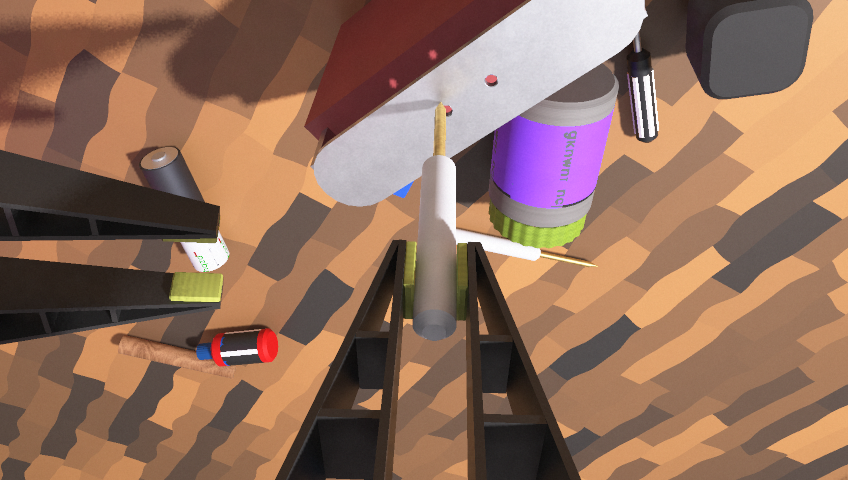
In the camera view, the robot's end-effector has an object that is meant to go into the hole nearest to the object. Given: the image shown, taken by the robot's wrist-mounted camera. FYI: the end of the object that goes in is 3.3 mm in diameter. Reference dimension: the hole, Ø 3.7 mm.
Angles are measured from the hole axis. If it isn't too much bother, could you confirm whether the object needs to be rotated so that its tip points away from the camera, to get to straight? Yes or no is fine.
No
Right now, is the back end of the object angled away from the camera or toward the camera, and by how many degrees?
Toward the camera, 2 degrees
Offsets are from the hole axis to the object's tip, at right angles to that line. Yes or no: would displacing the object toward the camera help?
No
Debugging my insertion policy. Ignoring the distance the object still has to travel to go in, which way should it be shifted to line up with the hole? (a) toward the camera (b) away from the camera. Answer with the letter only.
b
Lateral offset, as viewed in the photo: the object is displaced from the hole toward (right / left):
Left
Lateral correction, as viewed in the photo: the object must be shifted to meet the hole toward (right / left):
Right
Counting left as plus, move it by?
-2 mm
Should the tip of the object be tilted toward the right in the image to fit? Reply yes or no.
yes
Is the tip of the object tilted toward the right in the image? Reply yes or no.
no
